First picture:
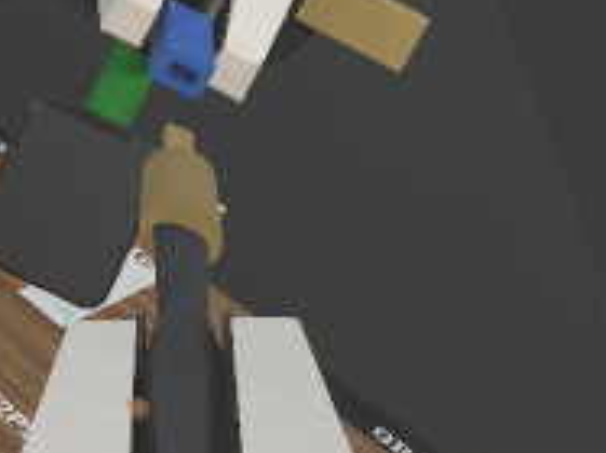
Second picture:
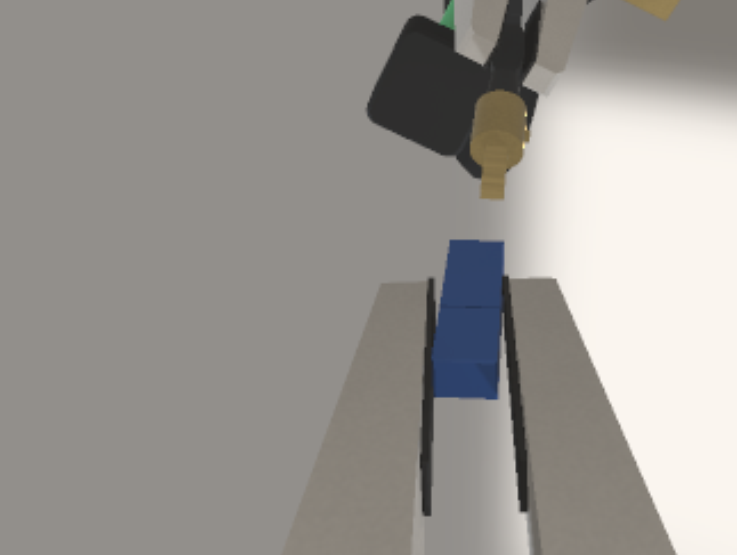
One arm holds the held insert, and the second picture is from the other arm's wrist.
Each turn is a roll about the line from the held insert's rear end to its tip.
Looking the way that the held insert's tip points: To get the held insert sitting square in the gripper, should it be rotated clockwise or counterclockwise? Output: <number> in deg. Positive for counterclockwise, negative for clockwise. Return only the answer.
+24
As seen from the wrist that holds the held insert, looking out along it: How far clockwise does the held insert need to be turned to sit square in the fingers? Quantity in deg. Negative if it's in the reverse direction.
-24
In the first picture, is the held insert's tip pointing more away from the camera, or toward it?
away
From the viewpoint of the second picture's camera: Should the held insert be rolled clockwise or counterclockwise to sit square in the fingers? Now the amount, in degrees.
clockwise, 24°
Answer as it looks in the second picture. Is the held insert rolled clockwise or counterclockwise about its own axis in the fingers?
counterclockwise
